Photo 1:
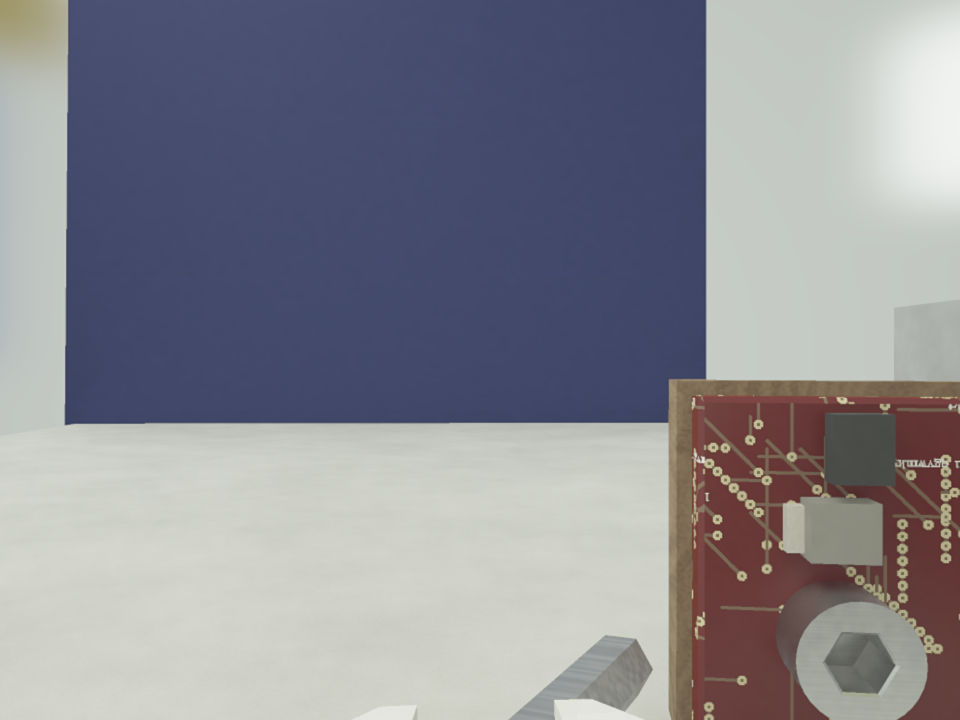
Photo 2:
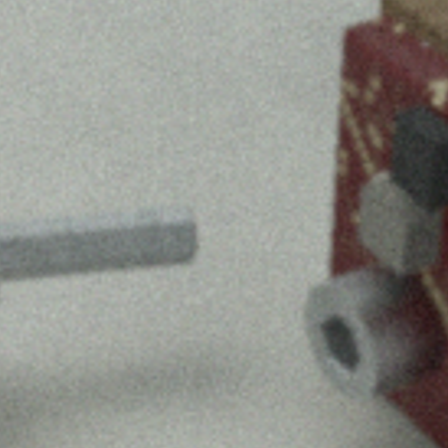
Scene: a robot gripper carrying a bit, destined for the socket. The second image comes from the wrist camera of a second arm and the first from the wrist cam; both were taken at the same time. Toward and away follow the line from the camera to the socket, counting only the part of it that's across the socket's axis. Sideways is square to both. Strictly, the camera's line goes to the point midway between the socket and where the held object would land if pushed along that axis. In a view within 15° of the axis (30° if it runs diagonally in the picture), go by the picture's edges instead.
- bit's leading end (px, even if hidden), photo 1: [622, 663]
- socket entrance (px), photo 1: [861, 664]
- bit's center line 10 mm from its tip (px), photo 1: [599, 687]
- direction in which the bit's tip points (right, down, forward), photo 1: [0.46, 0.02, 0.89]
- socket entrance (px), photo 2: [339, 343]
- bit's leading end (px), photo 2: [193, 234]
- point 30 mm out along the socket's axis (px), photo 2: [156, 413]
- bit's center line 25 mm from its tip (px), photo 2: [31, 249]
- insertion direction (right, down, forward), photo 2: [0.87, -0.30, 0.38]
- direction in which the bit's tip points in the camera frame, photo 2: [0.99, -0.10, 0.12]
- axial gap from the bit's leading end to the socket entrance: 4.1 mm
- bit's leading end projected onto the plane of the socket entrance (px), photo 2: [215, 226]
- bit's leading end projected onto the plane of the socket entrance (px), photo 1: [621, 653]
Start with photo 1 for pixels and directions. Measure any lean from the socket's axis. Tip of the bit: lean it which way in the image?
Left
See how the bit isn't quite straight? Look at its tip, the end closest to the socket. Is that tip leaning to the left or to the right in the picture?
Right
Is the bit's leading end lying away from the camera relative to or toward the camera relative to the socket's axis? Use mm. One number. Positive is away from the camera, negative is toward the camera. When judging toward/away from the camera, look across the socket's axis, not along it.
-16.2
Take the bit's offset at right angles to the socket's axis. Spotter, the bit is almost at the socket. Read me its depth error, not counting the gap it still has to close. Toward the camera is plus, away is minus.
+16.2 mm
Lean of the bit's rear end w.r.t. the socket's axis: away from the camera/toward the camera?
toward
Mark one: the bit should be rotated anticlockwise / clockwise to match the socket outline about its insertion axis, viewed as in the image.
clockwise
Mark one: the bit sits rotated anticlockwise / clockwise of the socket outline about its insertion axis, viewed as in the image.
anticlockwise
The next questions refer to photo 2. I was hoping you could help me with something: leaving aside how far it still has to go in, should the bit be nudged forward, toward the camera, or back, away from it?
forward
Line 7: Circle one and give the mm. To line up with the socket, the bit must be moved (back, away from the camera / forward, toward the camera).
Forward, toward the camera, 24.9 mm
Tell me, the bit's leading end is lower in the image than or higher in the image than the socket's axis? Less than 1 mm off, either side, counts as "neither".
higher
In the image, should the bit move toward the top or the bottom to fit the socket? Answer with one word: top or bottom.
bottom
